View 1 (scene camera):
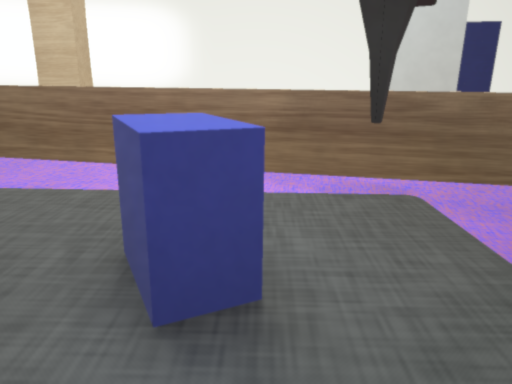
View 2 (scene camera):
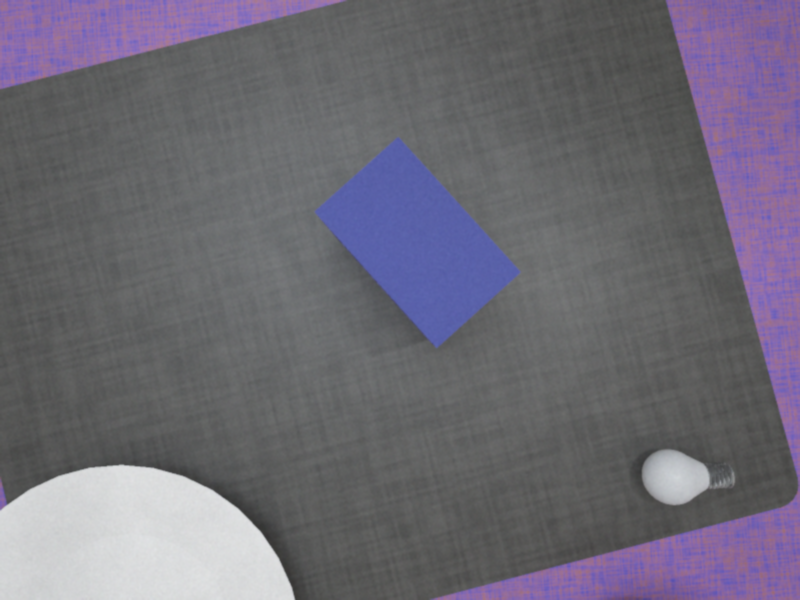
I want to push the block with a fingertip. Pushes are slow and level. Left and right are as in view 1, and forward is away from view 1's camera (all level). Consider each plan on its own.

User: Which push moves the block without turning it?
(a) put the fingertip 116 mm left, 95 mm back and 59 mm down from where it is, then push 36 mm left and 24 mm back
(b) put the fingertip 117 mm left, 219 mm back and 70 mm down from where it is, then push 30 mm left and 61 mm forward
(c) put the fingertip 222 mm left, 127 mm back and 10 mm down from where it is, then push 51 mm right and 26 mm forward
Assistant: (b)

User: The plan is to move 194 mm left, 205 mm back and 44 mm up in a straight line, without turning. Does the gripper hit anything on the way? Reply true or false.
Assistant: false

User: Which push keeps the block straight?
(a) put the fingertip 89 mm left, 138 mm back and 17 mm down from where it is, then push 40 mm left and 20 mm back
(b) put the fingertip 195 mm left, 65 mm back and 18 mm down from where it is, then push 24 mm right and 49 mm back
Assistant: (b)

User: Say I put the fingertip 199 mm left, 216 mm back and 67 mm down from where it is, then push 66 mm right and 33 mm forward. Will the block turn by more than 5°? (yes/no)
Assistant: yes

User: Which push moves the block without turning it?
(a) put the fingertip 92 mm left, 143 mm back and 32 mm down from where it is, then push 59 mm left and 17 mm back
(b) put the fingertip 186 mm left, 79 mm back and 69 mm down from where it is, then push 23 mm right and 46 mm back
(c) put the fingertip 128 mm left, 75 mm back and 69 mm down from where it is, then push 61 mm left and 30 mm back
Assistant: (b)
